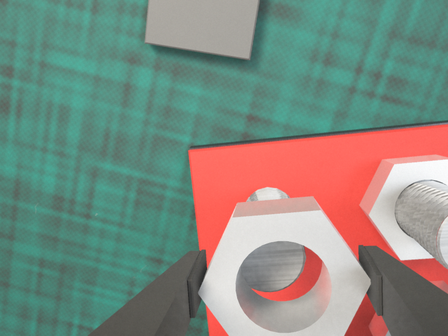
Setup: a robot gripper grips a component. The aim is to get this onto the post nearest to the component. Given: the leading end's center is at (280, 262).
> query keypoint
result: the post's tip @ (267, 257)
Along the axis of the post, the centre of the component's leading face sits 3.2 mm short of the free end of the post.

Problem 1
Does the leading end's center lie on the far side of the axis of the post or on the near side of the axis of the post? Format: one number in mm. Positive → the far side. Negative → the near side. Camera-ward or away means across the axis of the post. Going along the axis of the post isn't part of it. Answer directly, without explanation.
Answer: 0.5

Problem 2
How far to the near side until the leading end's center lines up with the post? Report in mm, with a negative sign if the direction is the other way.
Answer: 0.5

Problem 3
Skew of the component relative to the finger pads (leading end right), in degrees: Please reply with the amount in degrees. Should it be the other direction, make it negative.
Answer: -1

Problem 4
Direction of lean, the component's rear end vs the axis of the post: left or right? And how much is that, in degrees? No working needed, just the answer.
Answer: 1° right

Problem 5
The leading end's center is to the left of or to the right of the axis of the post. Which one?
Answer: Right

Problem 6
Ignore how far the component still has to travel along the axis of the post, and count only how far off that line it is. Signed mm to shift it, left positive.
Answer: 4.0 mm
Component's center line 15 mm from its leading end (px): (282, 280)
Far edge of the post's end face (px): (267, 291)
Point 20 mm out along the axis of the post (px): (266, 280)
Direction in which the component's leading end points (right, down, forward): [0.09, -0.11, 0.99]
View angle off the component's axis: 18°
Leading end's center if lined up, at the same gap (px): (267, 260)
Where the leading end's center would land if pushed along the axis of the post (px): (280, 258)
